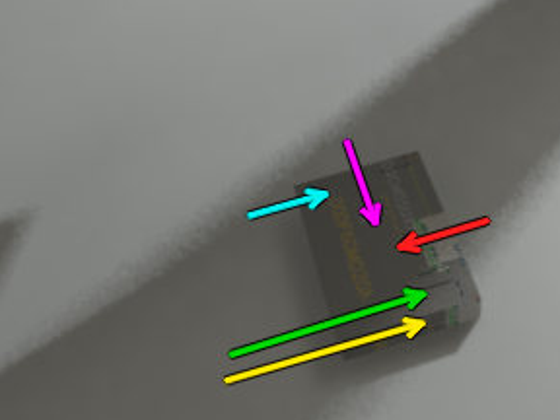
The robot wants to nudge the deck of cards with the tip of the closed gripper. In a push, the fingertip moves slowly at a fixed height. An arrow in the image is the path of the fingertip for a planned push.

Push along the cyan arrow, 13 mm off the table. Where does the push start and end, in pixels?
From (250, 215) to (324, 194)

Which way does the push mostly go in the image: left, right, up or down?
right

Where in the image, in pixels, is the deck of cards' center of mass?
(383, 248)

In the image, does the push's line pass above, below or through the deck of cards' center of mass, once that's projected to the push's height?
Above it

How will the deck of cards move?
It slides, and turns clockwise by about 15° (seen from above).
